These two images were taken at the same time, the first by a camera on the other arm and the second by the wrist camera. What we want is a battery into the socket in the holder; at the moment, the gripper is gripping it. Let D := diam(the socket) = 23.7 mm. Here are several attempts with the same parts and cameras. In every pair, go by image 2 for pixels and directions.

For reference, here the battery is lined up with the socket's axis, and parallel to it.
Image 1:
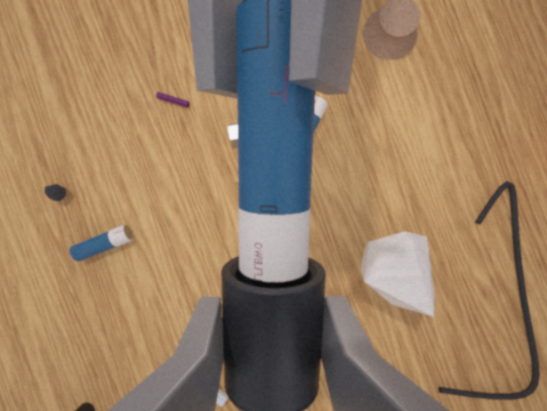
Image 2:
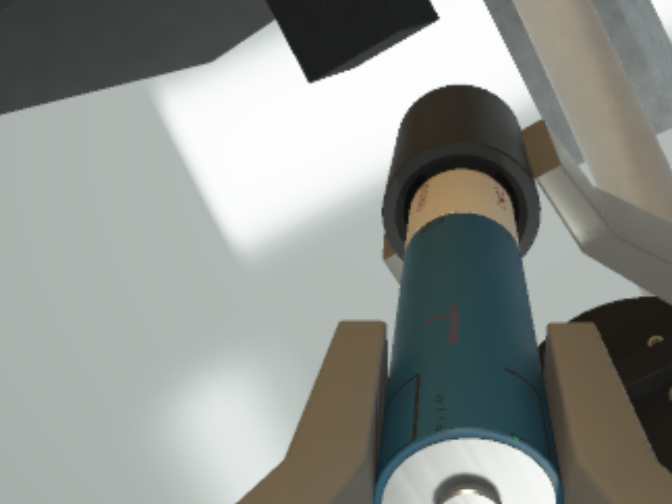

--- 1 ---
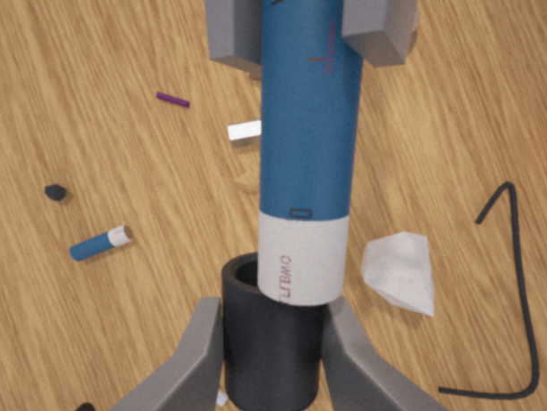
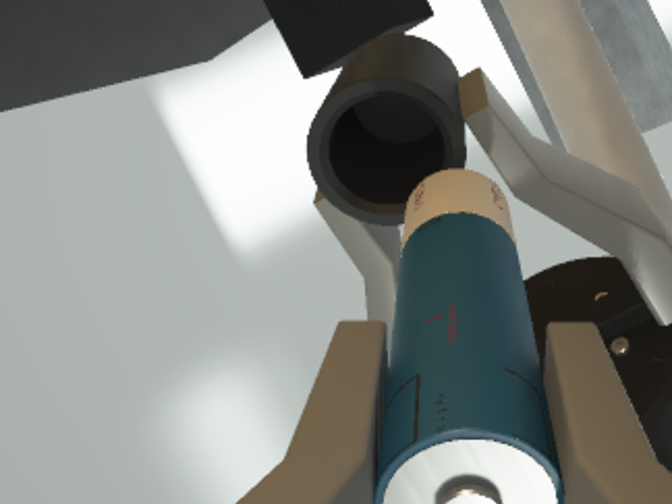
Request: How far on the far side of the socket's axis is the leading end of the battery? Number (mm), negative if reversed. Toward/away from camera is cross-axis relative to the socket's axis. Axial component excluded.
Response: 10.3
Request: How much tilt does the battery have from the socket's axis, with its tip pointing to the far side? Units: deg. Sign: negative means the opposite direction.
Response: 0
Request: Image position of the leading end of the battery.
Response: (457, 215)

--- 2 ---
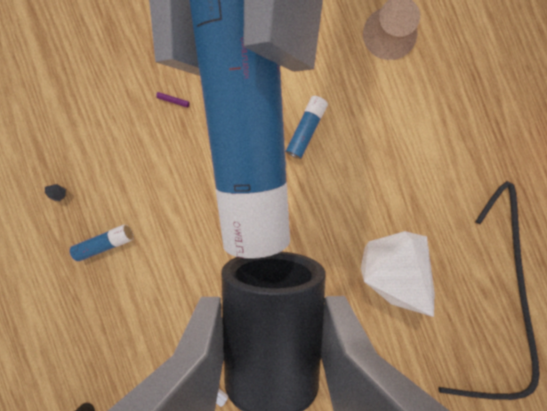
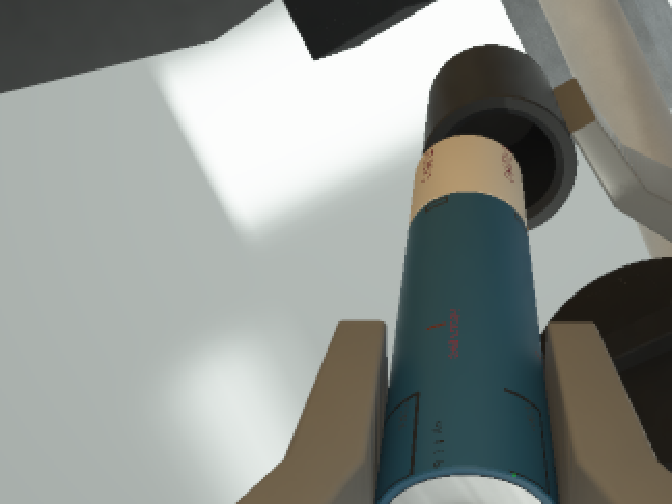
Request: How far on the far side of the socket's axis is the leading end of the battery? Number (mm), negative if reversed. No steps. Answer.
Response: -1.4
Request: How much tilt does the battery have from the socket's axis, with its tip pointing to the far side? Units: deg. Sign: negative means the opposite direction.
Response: -8
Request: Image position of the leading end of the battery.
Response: (468, 180)

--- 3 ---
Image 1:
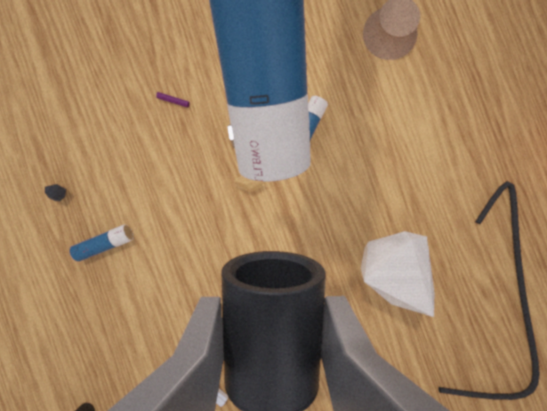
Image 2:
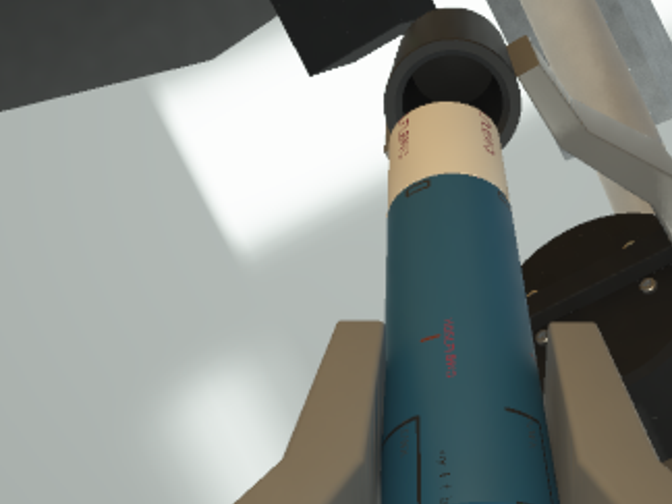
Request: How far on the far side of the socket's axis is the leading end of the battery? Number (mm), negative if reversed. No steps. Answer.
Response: -2.3
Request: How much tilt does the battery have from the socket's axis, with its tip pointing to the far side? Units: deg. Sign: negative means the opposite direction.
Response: -19
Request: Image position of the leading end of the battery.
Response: (444, 144)
